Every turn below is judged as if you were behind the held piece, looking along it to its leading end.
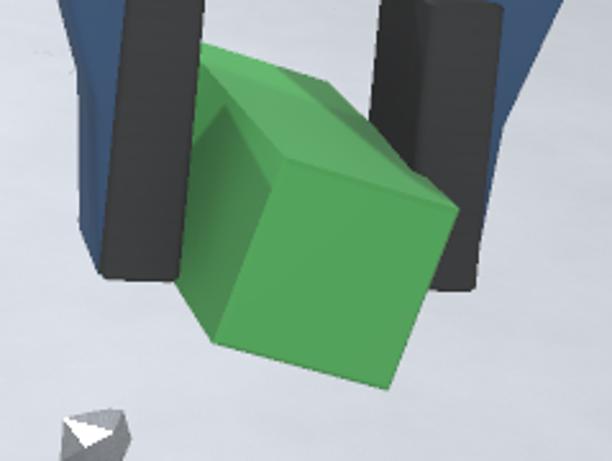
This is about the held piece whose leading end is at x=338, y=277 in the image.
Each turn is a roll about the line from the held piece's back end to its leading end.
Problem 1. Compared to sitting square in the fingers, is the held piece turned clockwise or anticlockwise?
anticlockwise
